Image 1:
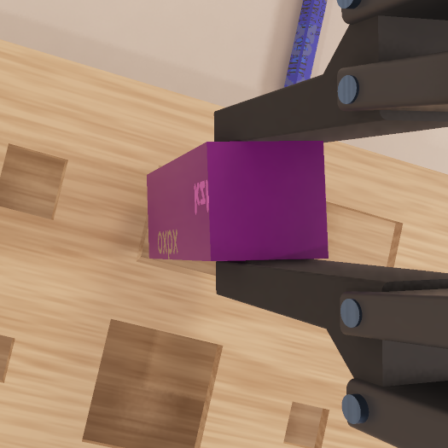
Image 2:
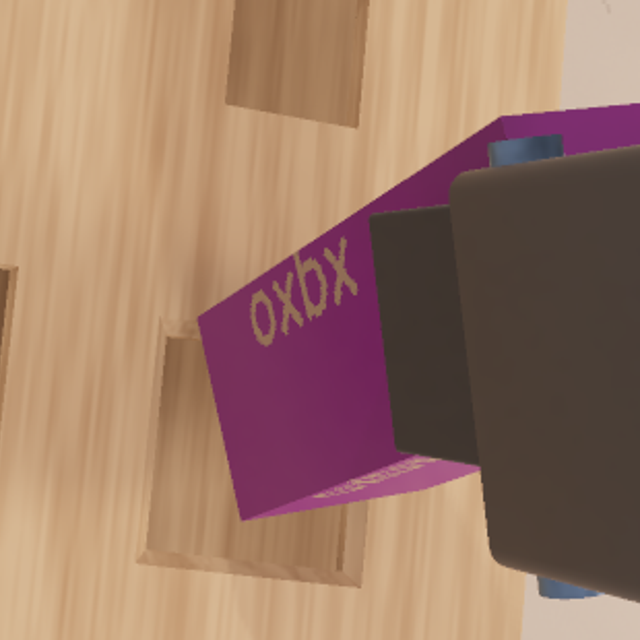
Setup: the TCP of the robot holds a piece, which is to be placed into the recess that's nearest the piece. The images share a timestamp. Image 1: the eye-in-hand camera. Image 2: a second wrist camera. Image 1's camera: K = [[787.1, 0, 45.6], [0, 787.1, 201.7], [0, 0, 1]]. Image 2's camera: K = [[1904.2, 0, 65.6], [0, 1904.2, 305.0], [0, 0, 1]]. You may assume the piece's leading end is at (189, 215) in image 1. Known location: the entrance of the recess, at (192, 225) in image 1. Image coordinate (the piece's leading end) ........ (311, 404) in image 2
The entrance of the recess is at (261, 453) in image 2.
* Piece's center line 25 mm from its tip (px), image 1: (211, 211)
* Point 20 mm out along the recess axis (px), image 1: (220, 225)
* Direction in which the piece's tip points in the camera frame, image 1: [-0.05, 0.06, 1.00]
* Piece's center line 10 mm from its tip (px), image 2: (349, 386)
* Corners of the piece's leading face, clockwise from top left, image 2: (196, 317), (377, 294), (424, 489), (240, 521)
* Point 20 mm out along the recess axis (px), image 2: (332, 449)
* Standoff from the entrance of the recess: 10.2 mm
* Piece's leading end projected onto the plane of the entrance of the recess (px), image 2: (276, 408)
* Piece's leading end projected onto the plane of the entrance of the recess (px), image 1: (176, 216)

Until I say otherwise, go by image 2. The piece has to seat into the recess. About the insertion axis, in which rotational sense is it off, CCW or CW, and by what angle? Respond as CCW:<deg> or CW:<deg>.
CCW:15

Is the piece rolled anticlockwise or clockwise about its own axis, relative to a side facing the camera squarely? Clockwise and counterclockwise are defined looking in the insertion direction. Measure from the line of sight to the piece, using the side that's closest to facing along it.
Clockwise

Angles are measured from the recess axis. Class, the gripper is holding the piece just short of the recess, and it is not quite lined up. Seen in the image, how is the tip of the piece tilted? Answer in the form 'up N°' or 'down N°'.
down 9°

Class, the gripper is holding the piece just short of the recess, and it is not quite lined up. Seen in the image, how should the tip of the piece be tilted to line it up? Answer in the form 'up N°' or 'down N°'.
up 9°

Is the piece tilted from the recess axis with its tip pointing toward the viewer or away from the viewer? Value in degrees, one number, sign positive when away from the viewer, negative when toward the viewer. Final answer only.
-2

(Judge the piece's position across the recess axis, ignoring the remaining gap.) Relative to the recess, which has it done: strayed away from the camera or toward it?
away

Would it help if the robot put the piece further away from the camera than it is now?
No
